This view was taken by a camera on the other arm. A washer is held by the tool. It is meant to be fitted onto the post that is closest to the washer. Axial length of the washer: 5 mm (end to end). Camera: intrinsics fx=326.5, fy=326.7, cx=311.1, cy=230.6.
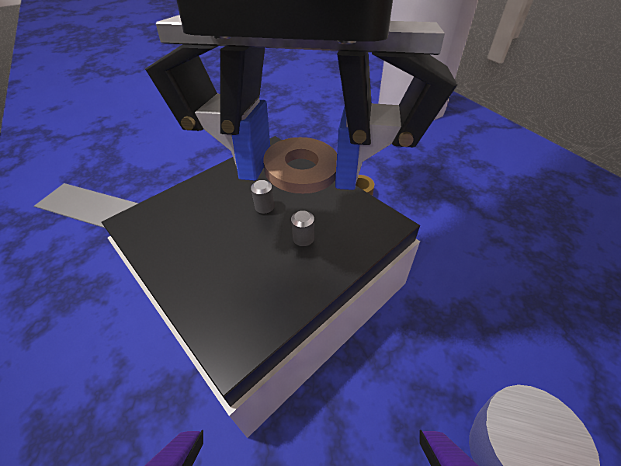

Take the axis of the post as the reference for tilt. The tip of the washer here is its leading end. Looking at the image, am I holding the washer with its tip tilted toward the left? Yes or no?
Yes
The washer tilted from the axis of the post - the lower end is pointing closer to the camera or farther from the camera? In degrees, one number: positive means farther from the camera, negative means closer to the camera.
1
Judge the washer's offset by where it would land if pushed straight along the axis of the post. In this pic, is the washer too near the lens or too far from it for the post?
Too near
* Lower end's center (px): (301, 168)
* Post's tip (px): (302, 216)
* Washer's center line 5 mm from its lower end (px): (301, 159)
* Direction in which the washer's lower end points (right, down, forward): [-0.04, 0.65, 0.76]
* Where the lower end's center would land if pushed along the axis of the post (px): (303, 217)
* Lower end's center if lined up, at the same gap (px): (299, 167)
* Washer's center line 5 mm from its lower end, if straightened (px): (300, 159)
